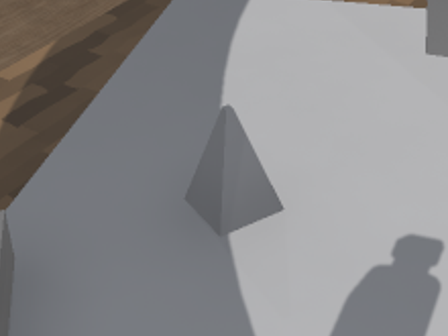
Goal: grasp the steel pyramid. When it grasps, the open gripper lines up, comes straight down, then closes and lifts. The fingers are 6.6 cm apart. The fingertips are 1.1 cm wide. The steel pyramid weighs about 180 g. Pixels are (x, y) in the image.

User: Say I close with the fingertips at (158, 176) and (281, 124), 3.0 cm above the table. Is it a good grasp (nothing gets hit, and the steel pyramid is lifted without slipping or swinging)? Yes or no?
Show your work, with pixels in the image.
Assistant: Way in: clear.
The fingers overlap it by 2.3 cm from their tips.
Width at the pads: 1.6 cm
Once gripped, the pads press on it about 15° from head-on.
Weight: about 180 g
Center of mass: (232, 178), 0.3 cm horizontally from the middle of where it's gripped
The pads can hold that.
Answer: Yes
